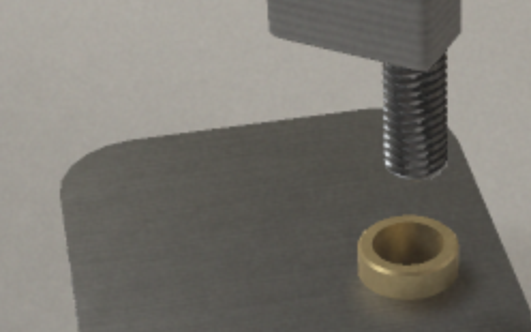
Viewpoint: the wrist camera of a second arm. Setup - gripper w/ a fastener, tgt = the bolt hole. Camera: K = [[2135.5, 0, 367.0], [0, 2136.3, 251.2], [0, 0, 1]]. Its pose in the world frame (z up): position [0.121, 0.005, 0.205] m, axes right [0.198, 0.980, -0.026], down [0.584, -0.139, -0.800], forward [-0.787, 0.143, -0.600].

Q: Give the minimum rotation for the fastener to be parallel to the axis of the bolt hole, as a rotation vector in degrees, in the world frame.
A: [0, 0, 0]
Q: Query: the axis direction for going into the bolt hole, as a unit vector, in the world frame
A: [0.00, 0.00, -1.00]
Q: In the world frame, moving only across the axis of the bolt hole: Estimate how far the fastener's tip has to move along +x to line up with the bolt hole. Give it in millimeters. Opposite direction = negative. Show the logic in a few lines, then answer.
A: Move right ≈ -1.2 mm, along [0.20, 0.98, 0.00]
Move to the far side ≈ 1.1 mm, along [-0.98, 0.20, 0.00]
x: -1.2 × 0.2 + 1.1 × -0.98 = -1.3 mm
=> -1.3
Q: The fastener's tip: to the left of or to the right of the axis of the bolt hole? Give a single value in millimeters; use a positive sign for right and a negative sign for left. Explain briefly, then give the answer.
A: Leading end at (416, 163), bolt hole at (408, 243)
Gap along the axis ≈ 13.1 mm
Pushed straight in, it lands at (417, 248)
Its miss has a component of 9.3 px right
Scale that way ≈ 7.83 px/mm
Offset = 9.3 / 7.83 = 1.2 mm
=> 1.2
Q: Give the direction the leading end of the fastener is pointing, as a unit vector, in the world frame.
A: [0.00, 0.00, -1.00]
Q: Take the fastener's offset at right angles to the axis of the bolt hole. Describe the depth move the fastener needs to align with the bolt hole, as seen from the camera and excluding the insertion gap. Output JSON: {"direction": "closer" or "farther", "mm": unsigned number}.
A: {"direction": "farther", "mm": 1.1}
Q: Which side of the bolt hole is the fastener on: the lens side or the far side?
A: the lens side
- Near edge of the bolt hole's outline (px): (408, 265)
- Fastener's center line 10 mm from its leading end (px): (415, 95)
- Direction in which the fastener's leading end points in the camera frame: [0.03, 0.80, 0.60]
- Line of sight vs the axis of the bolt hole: 53 degrees
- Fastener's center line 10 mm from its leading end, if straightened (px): (415, 95)
